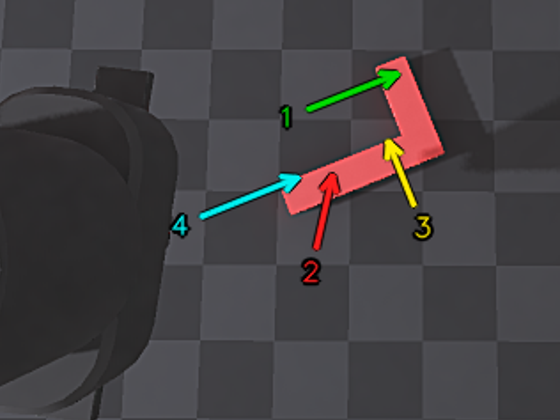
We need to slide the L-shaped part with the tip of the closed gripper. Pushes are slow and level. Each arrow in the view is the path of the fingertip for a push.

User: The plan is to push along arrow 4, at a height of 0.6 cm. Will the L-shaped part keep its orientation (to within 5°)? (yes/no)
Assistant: yes
